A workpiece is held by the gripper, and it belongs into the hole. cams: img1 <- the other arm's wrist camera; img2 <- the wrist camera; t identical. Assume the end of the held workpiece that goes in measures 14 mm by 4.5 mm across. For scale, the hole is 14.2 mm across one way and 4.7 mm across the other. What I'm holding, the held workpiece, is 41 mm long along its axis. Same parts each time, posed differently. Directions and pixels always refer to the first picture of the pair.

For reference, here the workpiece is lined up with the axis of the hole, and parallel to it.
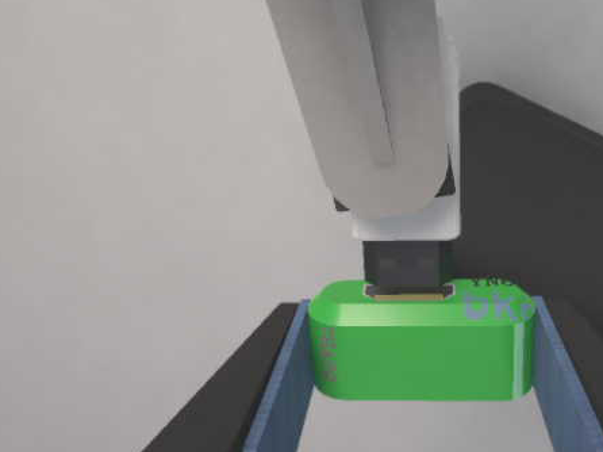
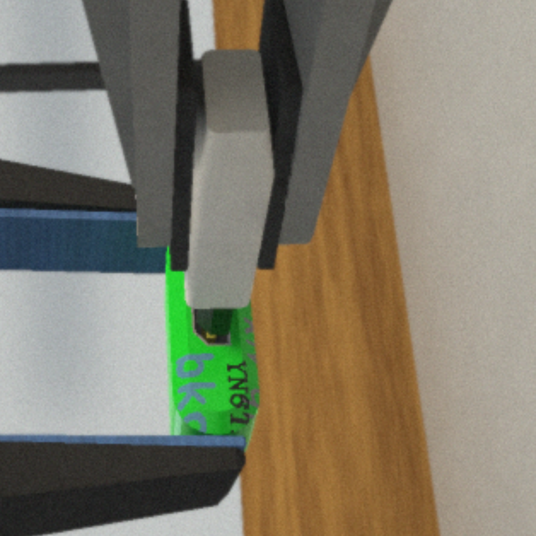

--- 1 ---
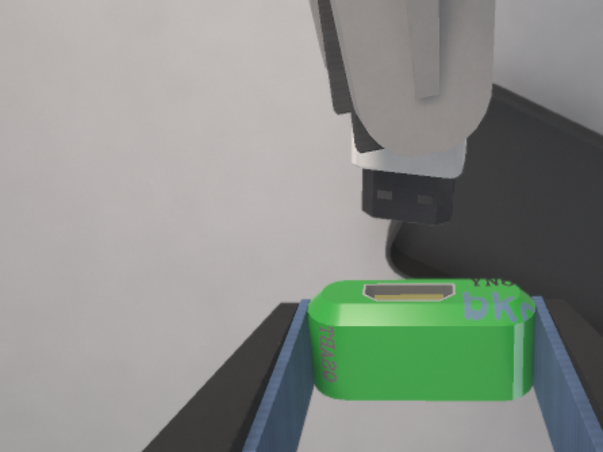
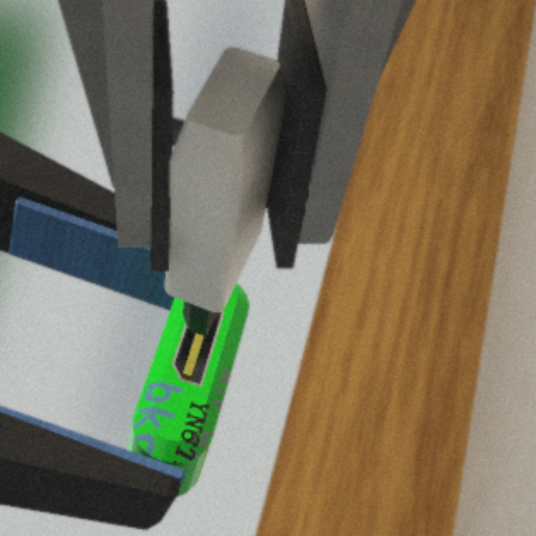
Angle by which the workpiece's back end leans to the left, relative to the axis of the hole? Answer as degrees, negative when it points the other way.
-4
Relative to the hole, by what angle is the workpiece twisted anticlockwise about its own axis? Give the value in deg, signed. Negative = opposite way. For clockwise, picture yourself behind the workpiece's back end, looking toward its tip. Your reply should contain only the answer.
-8
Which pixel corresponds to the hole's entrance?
(408, 292)

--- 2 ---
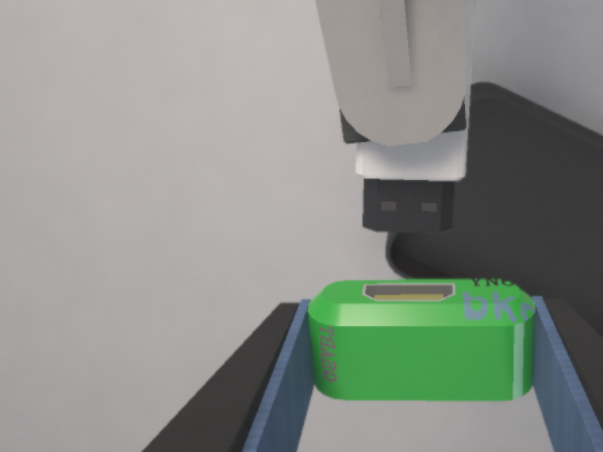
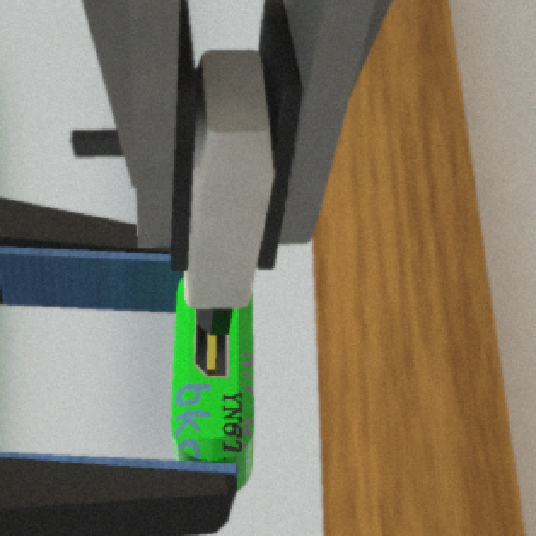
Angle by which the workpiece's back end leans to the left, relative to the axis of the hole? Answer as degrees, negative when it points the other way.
-4
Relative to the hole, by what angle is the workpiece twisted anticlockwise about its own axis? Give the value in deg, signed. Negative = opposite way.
4
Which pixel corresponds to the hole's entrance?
(408, 292)

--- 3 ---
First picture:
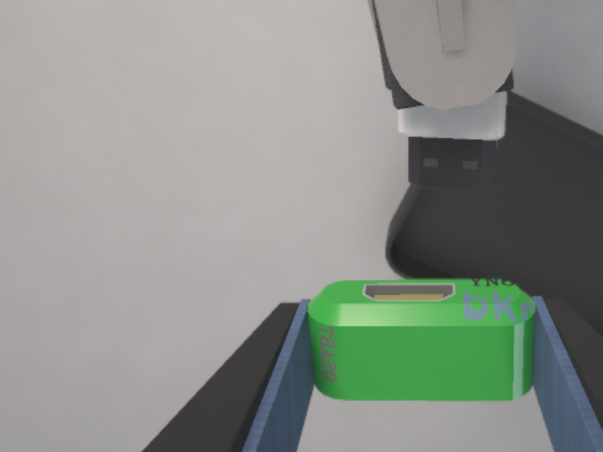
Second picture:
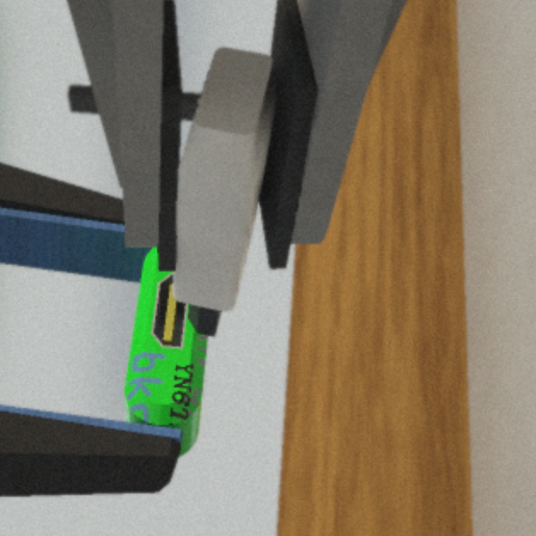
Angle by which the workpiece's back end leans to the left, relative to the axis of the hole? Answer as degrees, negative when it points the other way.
-2
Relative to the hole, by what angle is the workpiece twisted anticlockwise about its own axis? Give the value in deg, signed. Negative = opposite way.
-7
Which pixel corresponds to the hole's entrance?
(408, 292)
